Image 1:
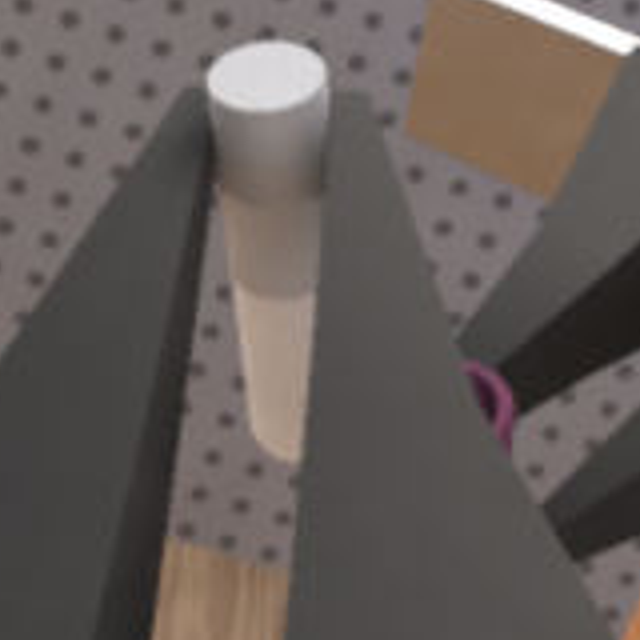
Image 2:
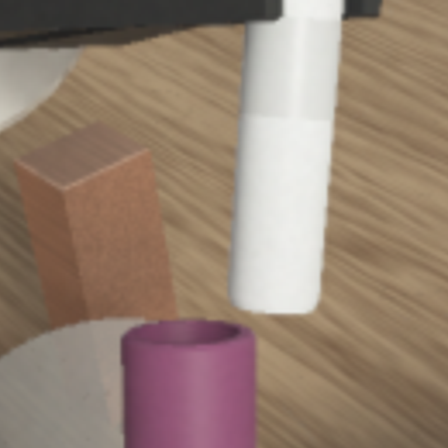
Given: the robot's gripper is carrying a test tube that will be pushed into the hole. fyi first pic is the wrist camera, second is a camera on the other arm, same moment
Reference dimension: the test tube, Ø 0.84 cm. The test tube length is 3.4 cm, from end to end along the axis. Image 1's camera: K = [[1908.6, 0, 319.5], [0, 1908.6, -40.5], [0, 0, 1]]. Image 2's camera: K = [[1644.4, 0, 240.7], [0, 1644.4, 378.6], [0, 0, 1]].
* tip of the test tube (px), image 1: x=304, y=426
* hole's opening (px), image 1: x=443, y=403
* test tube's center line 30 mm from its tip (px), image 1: x=271, y=125
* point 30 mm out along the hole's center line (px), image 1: x=458, y=110
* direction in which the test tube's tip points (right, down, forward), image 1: [0.07, 0.85, 0.52]
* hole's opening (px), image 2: x=188, y=332
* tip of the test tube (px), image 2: x=272, y=306
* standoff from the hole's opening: 0 mm
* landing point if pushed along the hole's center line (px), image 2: x=272, y=310
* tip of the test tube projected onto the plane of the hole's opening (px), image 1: x=304, y=430
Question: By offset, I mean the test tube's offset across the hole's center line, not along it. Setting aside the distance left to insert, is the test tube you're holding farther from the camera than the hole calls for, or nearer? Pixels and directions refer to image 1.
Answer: Nearer
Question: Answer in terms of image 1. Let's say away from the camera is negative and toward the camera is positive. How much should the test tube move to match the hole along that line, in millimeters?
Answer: -3 mm
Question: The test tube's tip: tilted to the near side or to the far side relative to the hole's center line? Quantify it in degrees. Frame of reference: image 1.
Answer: near side, 1.4°
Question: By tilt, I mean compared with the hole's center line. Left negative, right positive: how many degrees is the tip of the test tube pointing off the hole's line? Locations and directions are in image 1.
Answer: 4.3°
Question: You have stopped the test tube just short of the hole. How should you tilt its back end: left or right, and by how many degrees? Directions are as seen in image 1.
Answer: Right, 4.3°
